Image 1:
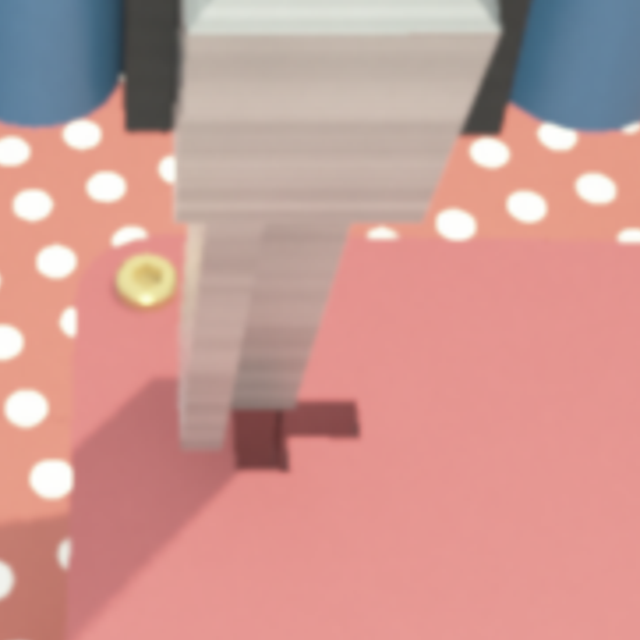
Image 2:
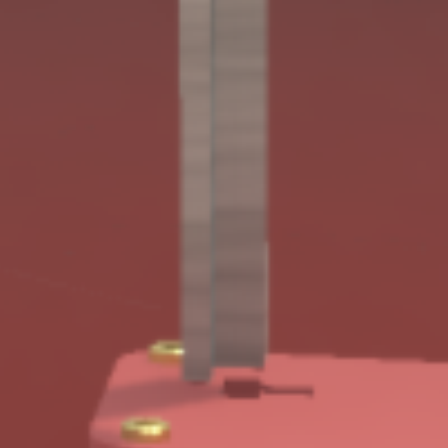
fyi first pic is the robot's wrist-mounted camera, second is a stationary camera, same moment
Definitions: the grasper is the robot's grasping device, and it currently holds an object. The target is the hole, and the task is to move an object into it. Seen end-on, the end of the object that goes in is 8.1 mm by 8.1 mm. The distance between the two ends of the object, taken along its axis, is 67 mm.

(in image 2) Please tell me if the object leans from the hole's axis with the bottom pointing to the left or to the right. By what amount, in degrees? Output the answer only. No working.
Right, 2°

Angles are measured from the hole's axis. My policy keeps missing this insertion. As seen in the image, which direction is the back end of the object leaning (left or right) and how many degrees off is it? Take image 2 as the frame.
Left, 2 degrees

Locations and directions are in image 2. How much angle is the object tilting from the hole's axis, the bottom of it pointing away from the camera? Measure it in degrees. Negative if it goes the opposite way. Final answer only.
+20

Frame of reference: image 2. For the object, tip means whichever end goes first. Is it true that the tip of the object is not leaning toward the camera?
Yes
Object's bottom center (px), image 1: (236, 393)
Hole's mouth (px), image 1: (295, 418)
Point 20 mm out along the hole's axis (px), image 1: (320, 231)
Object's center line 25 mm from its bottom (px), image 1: (260, 273)
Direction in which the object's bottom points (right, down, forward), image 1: [0.04, 0.45, 0.89]
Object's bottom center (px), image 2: (225, 362)
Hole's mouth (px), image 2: (267, 389)
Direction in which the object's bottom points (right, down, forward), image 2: [0.05, 0.87, 0.48]
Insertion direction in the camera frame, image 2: [-0.02, 0.99, 0.15]
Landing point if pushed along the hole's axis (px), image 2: (224, 387)
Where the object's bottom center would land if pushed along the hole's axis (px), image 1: (234, 415)
